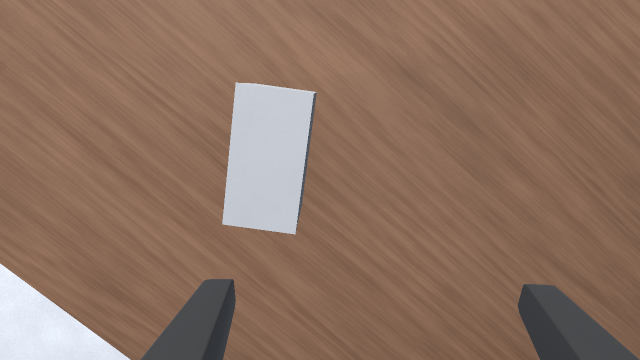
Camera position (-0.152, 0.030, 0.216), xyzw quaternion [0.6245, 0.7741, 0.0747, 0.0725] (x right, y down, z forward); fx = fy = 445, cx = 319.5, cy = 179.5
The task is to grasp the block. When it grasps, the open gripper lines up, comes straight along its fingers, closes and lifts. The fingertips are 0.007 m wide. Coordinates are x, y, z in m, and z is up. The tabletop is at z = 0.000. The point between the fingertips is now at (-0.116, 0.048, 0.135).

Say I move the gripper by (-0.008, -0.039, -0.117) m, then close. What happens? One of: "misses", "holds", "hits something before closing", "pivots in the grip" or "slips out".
holds

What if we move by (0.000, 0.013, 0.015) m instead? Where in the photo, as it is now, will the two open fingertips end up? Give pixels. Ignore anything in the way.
(292, 348) and (636, 354)

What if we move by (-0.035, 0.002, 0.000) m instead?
(279, 119) and (591, 122)
